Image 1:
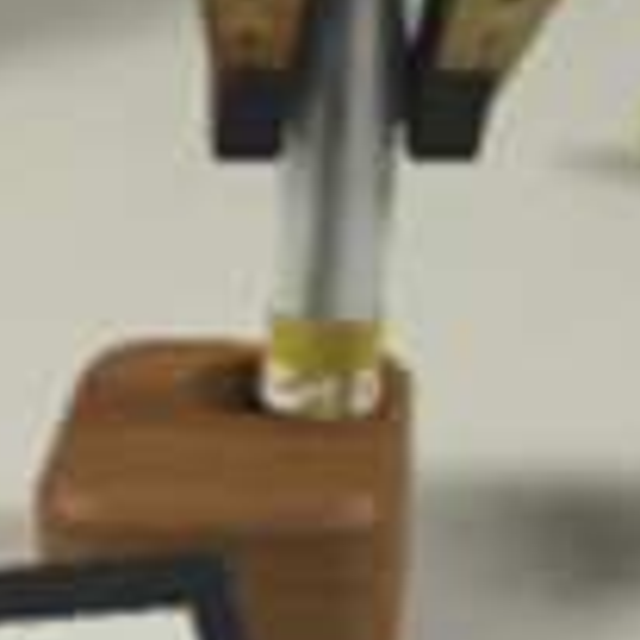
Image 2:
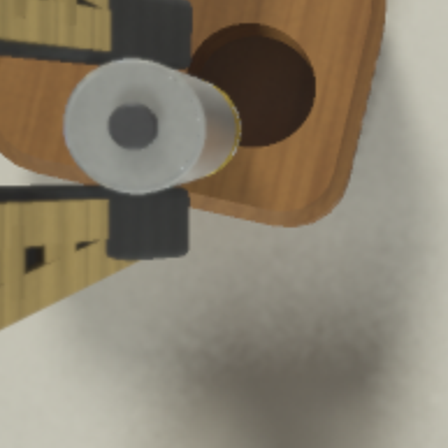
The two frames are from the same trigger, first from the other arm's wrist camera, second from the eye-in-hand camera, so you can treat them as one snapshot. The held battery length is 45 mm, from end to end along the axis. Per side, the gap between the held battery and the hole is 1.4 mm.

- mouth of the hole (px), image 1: (258, 385)
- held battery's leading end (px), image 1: (319, 396)
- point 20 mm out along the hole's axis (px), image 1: (258, 173)
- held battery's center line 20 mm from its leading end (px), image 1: (336, 179)
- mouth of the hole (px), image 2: (251, 85)
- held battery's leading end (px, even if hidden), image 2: (189, 128)
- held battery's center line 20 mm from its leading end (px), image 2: (168, 127)
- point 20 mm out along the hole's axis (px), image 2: (238, 65)
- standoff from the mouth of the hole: 1 mm
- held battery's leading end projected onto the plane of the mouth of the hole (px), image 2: (190, 129)
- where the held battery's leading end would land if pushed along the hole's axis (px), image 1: (319, 409)
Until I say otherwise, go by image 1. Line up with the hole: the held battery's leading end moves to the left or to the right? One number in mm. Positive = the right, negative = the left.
-6
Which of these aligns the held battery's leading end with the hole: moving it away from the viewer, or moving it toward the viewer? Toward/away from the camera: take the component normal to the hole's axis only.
away
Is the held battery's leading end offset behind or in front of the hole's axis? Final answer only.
in front
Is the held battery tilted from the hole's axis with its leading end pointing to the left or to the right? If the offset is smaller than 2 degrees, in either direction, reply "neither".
left
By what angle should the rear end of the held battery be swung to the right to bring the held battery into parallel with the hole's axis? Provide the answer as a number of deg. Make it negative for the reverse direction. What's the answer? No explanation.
-4
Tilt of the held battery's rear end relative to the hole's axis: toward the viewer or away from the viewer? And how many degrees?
1 degree away
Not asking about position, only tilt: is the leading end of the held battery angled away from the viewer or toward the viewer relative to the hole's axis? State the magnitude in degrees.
1 degree toward
